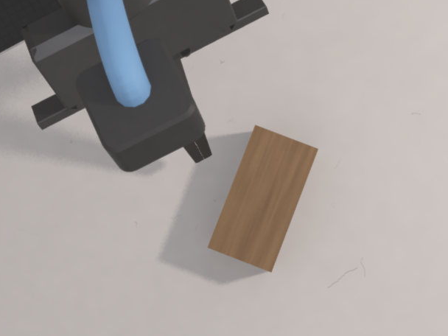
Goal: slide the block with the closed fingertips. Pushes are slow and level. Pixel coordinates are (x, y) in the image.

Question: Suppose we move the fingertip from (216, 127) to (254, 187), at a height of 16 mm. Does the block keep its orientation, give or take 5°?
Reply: No.
